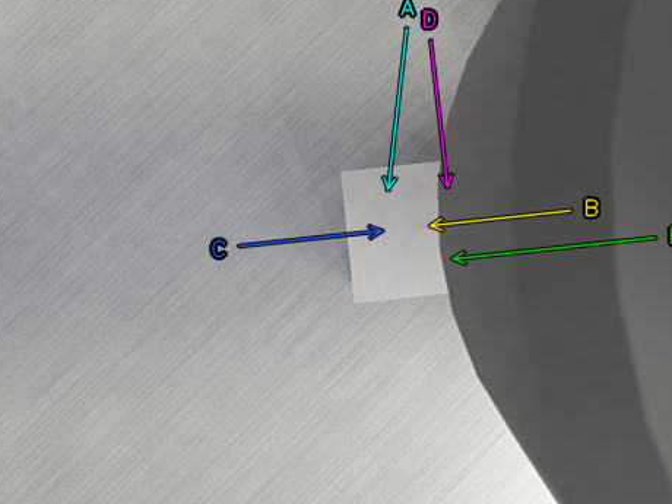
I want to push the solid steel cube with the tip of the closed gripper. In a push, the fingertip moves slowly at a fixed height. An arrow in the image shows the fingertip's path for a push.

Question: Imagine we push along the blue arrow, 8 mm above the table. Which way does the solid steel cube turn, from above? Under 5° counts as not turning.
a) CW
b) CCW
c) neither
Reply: c
